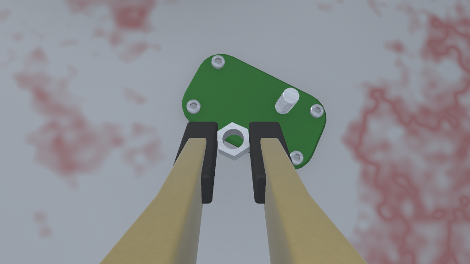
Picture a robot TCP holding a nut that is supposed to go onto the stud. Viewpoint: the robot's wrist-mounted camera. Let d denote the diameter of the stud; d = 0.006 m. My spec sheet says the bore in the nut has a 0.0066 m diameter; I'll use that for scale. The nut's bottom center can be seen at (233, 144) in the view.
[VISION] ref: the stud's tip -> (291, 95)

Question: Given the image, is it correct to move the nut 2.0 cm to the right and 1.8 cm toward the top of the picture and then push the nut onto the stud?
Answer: Not yet. Swing the nut's upper end 10 deg to the right and 6 deg toward the bottom of the picture, pivoting on its bottom. Then make that move, and guide it straight on.
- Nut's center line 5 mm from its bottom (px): (233, 139)
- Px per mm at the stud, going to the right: 2.9
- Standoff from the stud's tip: 0.2 cm
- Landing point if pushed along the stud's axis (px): (233, 146)
